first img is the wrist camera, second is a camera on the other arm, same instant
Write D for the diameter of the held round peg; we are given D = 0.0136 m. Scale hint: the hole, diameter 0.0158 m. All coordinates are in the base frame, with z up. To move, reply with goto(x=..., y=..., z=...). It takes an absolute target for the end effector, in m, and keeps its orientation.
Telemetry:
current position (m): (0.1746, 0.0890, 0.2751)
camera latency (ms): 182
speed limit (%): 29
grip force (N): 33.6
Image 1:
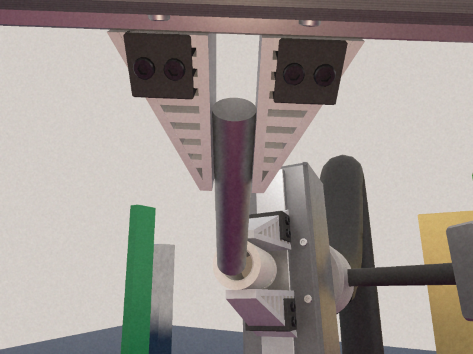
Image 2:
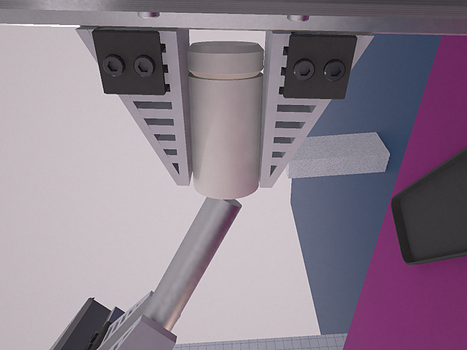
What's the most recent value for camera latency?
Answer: 182 ms
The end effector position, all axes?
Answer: (0.1746, 0.0890, 0.2751)
